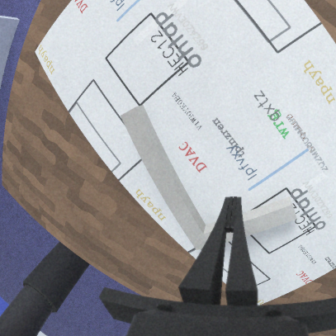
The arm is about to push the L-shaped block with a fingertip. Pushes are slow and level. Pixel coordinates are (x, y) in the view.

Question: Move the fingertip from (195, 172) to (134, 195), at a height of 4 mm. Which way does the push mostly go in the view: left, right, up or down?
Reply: left

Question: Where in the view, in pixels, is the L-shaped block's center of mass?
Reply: (199, 199)

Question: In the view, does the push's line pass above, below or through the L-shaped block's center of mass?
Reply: Above it

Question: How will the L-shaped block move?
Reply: It slides, and turns counterclockwise by about 30° (seen from above).
